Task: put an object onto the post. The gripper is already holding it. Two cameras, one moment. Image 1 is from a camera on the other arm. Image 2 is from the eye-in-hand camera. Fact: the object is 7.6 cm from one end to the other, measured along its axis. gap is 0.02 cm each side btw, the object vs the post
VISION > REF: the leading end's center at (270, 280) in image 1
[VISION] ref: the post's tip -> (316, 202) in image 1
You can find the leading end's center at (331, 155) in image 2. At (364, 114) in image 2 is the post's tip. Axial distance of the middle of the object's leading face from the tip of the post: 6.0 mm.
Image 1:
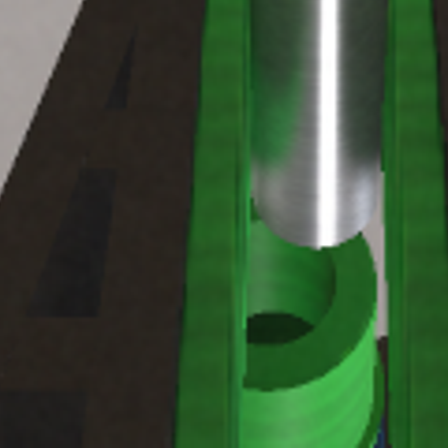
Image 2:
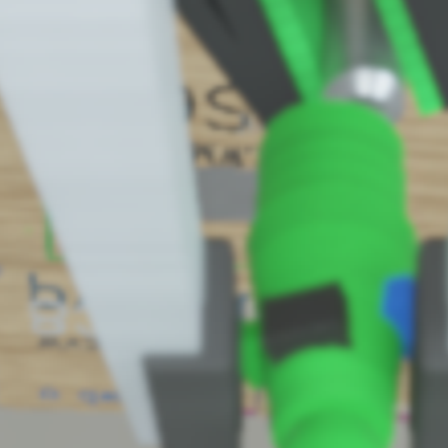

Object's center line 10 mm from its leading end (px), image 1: (271, 373)
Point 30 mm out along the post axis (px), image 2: (369, 360)
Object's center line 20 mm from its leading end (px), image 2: (331, 321)
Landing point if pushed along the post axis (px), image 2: (331, 111)
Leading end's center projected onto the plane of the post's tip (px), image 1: (269, 221)

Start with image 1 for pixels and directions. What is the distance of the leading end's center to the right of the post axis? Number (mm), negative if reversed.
-3

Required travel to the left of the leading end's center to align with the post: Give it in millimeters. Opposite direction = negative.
-3

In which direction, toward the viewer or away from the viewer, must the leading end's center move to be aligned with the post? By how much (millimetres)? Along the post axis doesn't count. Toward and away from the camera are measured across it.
1 mm away

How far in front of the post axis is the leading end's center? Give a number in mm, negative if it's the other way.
1

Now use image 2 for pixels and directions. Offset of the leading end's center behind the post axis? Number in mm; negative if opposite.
0
